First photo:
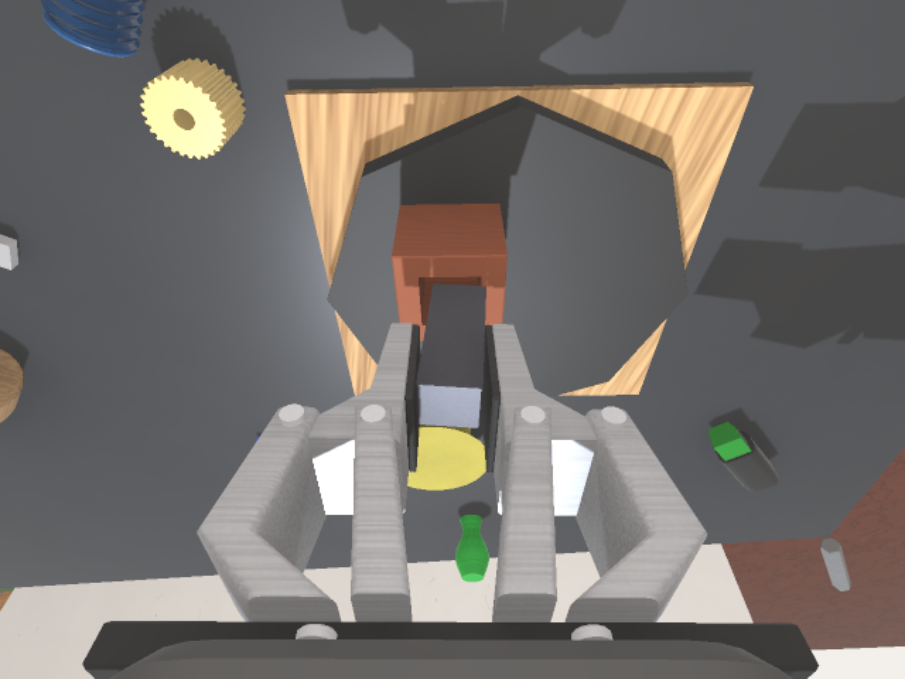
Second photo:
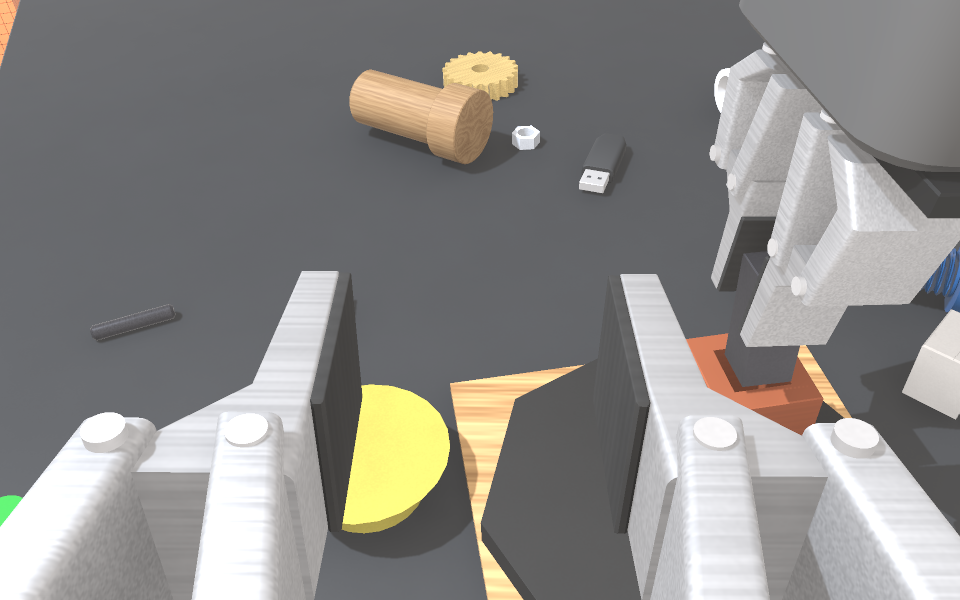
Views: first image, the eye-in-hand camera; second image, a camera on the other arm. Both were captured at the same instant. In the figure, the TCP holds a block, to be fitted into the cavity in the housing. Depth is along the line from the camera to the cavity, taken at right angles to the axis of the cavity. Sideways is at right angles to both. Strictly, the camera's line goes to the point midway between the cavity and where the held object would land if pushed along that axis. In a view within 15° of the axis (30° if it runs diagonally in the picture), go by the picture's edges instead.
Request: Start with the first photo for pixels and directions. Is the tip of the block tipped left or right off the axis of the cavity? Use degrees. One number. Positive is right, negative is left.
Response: 4
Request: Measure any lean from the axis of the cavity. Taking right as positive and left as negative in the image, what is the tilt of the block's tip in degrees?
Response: 4°
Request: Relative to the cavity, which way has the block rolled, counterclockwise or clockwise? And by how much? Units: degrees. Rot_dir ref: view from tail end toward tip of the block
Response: Clockwise, 2 degrees
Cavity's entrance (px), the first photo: (450, 302)
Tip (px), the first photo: (459, 305)
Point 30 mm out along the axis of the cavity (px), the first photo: (450, 376)
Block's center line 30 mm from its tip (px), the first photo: (451, 380)
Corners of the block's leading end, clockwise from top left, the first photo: (433, 282), (486, 285), (483, 326), (433, 323)
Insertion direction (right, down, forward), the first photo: [0.00, -0.68, 0.73]
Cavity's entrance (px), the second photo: (751, 366)
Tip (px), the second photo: (756, 368)
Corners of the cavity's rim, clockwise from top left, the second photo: (713, 350), (767, 343), (791, 384), (734, 392)
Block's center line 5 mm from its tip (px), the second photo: (759, 356)
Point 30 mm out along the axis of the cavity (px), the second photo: (770, 294)
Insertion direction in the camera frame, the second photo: [0.03, 0.75, 0.66]
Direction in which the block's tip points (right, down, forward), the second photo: [0.04, 0.79, 0.61]
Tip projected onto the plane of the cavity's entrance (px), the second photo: (755, 372)
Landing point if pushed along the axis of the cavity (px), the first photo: (459, 301)
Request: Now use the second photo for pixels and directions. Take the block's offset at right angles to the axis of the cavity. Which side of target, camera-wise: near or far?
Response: Near.
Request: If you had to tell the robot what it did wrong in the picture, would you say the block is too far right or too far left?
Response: I'd say it's too far right.
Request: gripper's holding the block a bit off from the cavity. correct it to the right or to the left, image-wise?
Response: to the left
